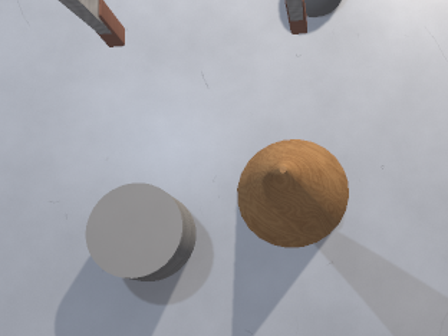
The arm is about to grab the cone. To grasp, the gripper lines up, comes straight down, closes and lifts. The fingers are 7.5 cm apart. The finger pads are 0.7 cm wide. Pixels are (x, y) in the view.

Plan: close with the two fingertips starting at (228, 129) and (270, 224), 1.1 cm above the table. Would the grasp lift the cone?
No
